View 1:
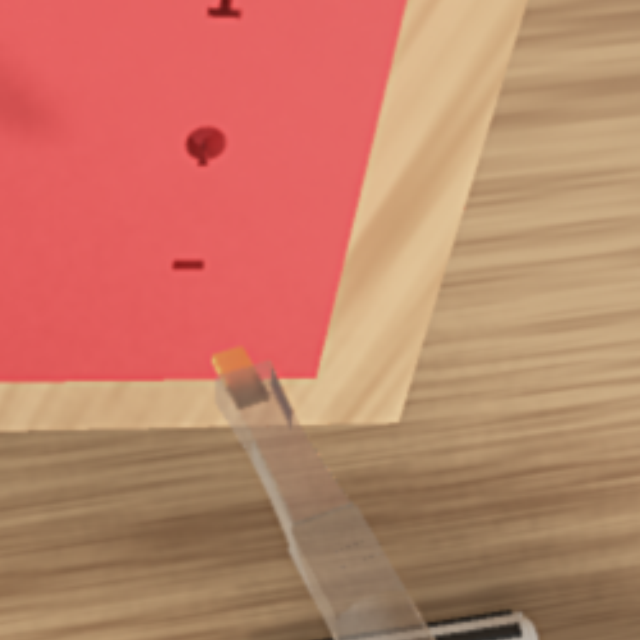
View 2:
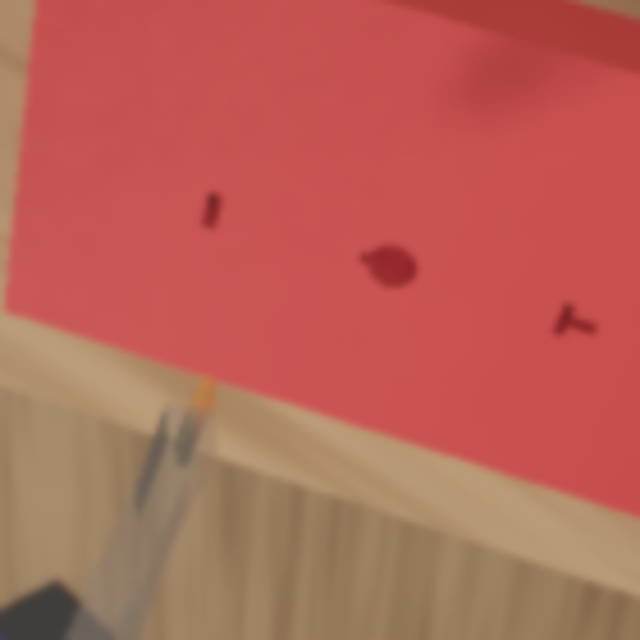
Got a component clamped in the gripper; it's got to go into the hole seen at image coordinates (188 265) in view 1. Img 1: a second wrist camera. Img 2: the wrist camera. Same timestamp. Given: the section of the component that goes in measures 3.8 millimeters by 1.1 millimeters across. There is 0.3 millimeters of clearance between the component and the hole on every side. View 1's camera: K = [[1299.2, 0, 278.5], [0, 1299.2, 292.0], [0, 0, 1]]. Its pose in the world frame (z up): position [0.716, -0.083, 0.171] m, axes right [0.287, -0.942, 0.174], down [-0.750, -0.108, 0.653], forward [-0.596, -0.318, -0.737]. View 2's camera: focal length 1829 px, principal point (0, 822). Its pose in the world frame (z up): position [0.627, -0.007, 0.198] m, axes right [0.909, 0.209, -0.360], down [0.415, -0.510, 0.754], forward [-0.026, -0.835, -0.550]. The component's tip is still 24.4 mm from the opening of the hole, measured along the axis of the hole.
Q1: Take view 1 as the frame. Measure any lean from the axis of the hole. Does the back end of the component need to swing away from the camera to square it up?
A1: No
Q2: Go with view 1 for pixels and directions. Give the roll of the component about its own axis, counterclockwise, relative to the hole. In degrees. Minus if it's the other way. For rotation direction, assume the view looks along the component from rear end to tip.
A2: +9
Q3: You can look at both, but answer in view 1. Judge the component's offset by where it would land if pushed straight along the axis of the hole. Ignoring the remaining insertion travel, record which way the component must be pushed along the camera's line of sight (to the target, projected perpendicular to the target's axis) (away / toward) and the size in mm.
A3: Away, 7 mm
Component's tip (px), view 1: (227, 353)
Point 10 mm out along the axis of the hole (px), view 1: (198, 316)
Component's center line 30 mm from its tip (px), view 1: (341, 561)
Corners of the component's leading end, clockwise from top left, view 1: (211, 354), (242, 345), (242, 352), (211, 361)
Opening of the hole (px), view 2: (212, 210)
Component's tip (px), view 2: (208, 388)
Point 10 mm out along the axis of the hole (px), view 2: (181, 269)
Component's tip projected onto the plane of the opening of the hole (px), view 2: (281, 236)
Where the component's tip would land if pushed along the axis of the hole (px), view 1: (198, 219)
